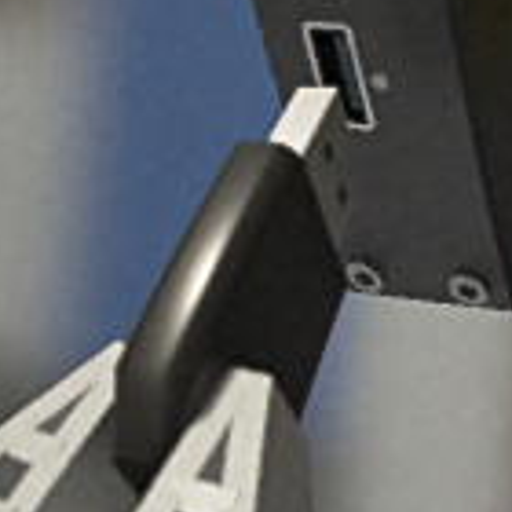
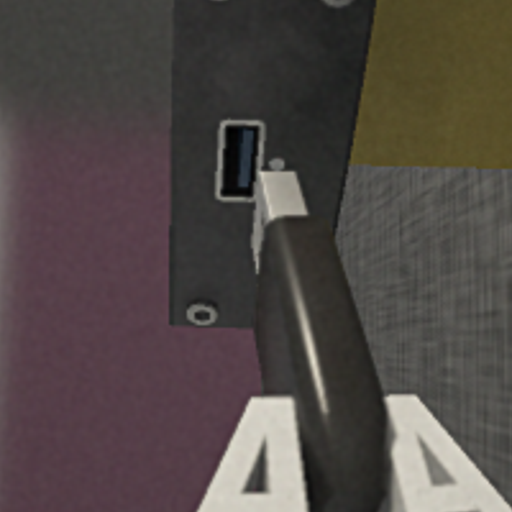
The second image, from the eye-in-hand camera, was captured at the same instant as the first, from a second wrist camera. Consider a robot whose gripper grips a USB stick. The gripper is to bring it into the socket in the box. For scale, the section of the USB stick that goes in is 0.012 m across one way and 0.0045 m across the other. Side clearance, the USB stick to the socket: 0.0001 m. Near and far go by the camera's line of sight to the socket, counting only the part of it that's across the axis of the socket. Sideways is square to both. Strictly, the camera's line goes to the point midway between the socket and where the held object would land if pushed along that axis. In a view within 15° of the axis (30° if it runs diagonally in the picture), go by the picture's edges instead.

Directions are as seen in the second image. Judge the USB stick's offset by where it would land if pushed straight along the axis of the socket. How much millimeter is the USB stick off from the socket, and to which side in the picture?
3.9 mm to the right
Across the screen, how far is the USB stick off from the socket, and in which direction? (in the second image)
3.9 mm to the right
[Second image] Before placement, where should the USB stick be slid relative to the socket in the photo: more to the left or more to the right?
It should be slid more to the left.
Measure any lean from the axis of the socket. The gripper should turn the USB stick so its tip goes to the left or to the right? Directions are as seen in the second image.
So the tip goes to the right.
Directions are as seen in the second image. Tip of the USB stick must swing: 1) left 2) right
2
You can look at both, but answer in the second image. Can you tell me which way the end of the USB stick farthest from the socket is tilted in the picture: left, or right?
Right
